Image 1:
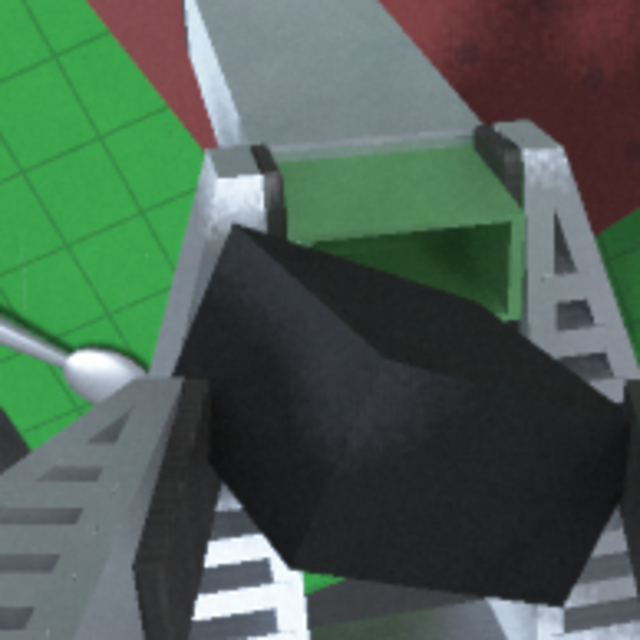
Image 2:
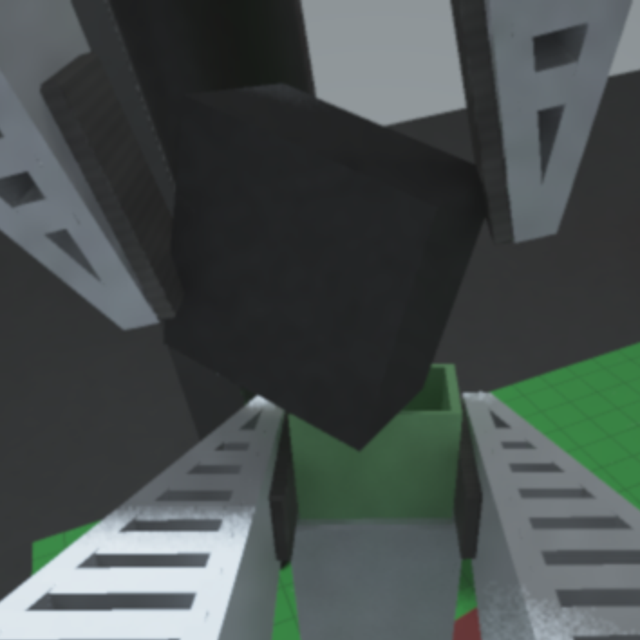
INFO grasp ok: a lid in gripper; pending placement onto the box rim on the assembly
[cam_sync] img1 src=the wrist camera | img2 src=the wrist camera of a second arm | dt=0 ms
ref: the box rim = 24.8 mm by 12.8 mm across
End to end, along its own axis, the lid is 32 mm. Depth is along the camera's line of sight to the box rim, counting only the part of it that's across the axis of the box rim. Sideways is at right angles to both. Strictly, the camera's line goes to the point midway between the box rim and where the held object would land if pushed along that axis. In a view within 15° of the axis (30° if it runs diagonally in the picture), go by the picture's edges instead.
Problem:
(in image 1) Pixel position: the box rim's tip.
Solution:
[413, 279]
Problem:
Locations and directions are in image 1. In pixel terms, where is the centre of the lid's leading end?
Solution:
[326, 347]
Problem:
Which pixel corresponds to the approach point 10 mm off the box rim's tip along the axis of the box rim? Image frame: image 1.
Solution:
[436, 321]
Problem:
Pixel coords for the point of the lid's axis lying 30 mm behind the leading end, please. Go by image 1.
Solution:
[471, 485]
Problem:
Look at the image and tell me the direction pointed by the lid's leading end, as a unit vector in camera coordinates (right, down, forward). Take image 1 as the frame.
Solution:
[-0.48, -0.46, 0.75]
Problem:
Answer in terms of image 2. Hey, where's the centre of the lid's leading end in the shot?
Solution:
[297, 369]
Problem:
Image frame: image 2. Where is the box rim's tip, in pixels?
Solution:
[375, 388]
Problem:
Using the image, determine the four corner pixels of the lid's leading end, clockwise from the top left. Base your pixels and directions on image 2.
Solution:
[162, 344], [248, 301], [422, 391], [359, 453]
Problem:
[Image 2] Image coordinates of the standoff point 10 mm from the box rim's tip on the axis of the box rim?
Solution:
[374, 330]
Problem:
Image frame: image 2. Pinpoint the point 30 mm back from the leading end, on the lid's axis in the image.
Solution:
[345, 155]
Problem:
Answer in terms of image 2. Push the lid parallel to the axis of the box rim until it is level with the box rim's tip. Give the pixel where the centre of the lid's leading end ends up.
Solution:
[300, 403]
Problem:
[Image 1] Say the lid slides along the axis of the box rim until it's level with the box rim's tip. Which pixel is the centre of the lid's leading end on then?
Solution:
[316, 321]
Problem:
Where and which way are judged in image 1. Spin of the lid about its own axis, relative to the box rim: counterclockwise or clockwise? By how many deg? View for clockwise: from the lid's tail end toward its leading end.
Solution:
Clockwise, 29°
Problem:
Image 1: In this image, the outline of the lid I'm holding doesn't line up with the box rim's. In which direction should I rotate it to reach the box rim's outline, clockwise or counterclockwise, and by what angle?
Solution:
Counterclockwise, 29°.
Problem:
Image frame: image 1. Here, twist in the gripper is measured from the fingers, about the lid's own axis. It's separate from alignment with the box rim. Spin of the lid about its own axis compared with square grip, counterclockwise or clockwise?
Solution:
Clockwise
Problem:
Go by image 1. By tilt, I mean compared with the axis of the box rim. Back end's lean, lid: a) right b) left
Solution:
a
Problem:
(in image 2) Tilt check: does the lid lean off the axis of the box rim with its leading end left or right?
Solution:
Left
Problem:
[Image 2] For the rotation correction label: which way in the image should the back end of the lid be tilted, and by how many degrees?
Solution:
Left, 15°
